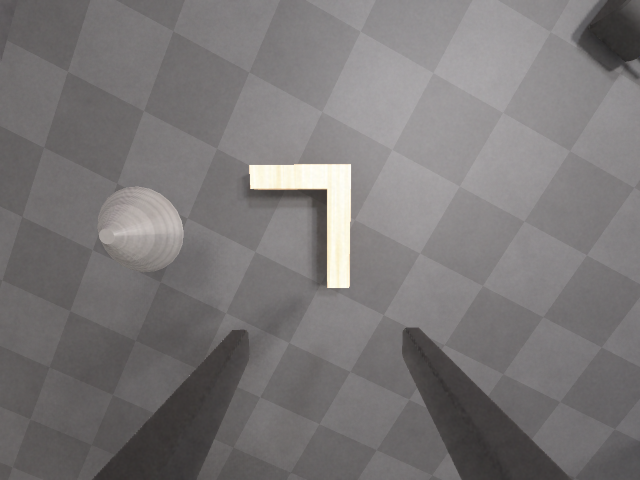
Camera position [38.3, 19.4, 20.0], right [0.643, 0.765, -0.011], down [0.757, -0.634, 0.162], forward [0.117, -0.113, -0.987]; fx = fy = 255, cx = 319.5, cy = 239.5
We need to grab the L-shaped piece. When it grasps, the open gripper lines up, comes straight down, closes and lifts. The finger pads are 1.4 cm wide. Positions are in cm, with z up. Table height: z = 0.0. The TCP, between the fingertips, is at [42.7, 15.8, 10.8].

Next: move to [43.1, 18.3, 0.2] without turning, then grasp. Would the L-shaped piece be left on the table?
No.

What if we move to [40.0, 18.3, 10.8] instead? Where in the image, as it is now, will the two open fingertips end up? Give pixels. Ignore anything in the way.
[249, 253] and [411, 251]

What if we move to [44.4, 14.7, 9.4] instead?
[264, 366] and [394, 365]
